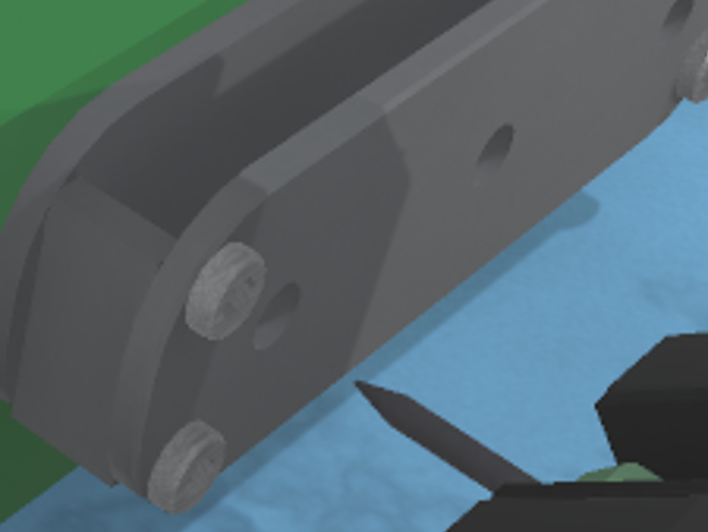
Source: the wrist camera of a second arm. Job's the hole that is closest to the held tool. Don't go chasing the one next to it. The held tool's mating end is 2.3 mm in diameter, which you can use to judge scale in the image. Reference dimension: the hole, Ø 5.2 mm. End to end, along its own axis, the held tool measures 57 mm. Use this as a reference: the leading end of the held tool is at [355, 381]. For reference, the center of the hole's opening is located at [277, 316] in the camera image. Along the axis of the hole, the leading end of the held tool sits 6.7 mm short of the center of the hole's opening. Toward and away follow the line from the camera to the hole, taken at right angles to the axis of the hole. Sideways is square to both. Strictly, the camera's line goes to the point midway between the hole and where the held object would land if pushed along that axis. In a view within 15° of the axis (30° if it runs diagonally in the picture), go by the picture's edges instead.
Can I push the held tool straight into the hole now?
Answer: Yes. It's lined up and straight, so slide it straight in.

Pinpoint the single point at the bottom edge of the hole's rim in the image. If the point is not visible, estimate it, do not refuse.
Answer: [257, 348]

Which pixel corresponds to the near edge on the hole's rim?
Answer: [265, 308]

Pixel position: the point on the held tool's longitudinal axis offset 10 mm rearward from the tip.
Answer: [482, 465]

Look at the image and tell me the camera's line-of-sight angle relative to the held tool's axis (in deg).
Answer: 71

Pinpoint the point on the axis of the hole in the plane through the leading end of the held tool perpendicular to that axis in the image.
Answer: [359, 368]

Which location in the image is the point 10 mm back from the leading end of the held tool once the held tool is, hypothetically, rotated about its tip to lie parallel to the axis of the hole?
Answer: [483, 464]

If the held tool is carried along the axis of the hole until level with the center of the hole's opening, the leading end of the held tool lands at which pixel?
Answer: [273, 329]
